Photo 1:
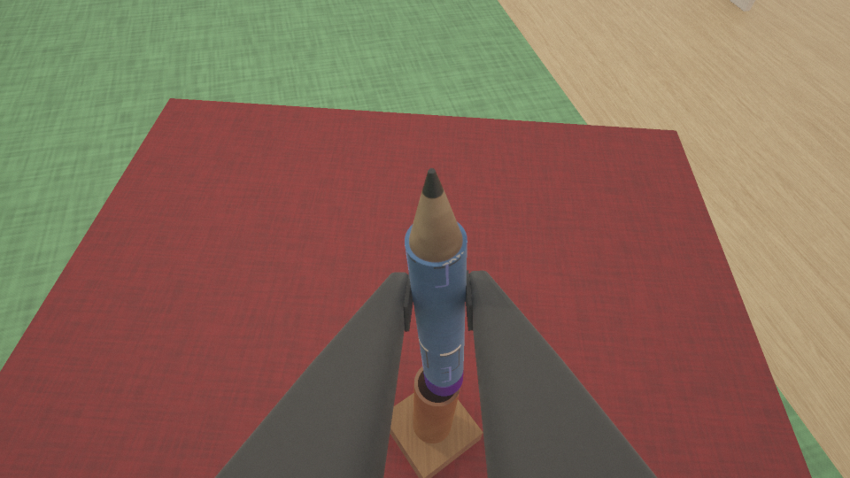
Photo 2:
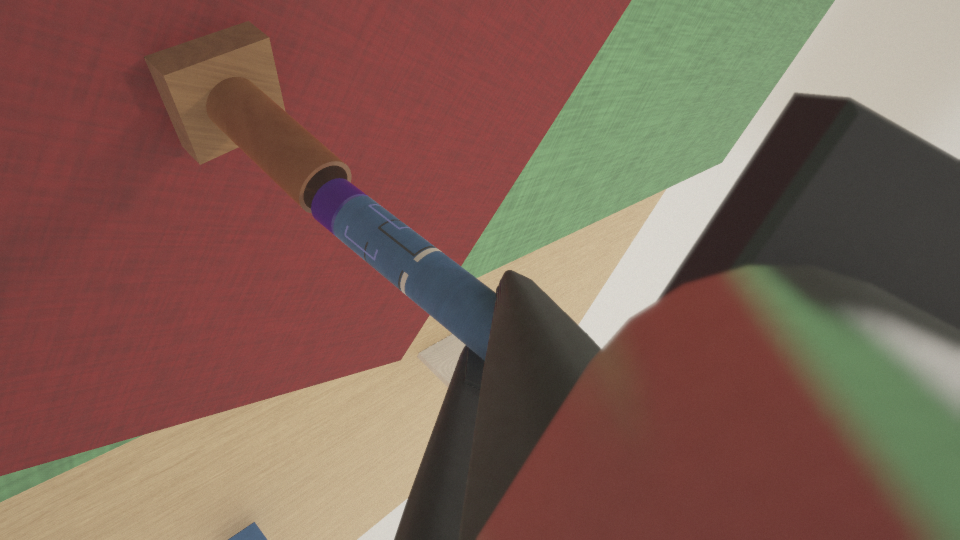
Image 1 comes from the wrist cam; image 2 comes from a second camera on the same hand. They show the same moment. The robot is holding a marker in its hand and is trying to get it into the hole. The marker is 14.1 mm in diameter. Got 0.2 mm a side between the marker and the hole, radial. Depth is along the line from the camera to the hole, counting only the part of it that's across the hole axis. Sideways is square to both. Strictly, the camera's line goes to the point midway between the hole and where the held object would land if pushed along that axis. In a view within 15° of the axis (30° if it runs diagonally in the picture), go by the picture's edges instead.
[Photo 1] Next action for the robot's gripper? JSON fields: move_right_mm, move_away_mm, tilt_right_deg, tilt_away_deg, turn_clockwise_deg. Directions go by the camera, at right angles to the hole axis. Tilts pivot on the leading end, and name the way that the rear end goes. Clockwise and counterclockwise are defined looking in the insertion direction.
{"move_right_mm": -2.1, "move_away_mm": -1.6, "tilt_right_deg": 4, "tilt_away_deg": 2, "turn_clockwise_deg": 0}
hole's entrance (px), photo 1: (437, 383)
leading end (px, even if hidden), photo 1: (443, 377)
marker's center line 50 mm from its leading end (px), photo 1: (440, 314)
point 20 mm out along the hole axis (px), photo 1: (440, 360)
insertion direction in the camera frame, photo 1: [-0.03, 0.61, 0.79]
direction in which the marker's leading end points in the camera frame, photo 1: [0.05, 0.58, 0.81]
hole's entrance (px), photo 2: (326, 188)
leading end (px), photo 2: (330, 199)
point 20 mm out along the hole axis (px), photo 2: (371, 229)
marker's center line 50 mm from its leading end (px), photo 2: (457, 300)
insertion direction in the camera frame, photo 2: [-0.71, -0.61, 0.36]
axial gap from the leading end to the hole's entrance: 2.0 mm
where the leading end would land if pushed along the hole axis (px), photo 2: (326, 195)
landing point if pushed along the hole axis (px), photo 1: (443, 380)
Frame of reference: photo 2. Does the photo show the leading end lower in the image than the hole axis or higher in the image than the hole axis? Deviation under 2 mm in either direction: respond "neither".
neither
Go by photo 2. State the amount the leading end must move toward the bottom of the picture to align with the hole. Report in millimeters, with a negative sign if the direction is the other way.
-1.4
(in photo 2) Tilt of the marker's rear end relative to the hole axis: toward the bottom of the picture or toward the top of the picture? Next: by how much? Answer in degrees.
up, 3°
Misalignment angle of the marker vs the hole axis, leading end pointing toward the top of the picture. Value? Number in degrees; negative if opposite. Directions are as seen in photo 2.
-3
